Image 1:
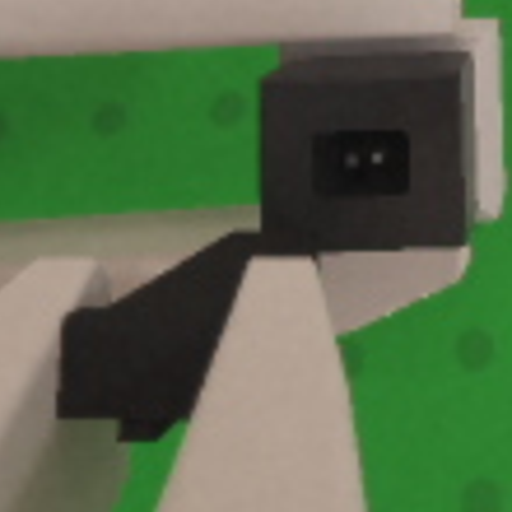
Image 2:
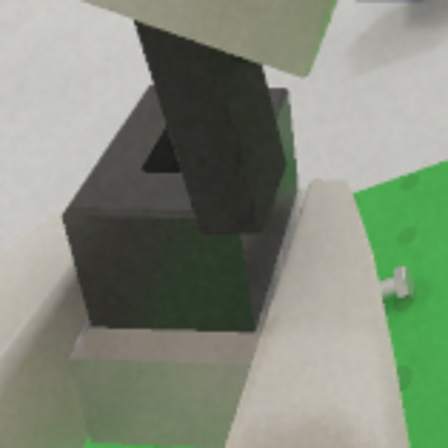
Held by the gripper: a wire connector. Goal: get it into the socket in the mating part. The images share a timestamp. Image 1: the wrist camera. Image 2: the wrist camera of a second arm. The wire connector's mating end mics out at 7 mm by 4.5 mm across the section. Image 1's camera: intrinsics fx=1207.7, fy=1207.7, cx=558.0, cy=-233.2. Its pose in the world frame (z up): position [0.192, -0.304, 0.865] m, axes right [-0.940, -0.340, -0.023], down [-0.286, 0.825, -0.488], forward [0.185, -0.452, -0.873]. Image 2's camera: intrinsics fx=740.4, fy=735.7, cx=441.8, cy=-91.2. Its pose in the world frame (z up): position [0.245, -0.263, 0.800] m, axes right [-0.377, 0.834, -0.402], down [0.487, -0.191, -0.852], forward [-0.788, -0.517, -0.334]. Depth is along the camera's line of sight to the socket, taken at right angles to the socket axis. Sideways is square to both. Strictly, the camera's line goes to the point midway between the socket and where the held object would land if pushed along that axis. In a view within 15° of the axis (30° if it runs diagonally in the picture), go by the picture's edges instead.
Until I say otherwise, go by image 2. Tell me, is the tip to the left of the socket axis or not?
no

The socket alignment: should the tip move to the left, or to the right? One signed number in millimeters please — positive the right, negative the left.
-4

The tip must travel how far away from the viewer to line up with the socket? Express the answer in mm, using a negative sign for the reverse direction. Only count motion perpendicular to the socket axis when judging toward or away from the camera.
9

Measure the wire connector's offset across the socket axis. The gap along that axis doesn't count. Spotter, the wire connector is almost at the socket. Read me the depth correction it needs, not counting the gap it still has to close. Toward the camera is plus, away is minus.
-9 mm

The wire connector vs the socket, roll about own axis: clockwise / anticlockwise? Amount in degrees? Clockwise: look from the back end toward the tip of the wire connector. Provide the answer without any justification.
2 degrees clockwise

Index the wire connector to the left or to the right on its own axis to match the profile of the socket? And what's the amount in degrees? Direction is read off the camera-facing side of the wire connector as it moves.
2 degrees right
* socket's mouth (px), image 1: (360, 163)
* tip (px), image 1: (273, 262)
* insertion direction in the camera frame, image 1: [0.01, 0.10, 0.99]
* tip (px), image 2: (246, 199)
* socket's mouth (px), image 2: (187, 140)
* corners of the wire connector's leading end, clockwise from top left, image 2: (232, 166), (289, 164), (262, 237), (199, 238)
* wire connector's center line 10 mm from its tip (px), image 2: (215, 87)
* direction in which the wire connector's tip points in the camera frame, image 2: [0.11, 0.92, 0.38]
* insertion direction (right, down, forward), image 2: [0.01, 0.92, 0.38]
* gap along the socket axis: 0 mm
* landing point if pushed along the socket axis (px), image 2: (247, 203)
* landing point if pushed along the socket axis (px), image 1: (274, 261)
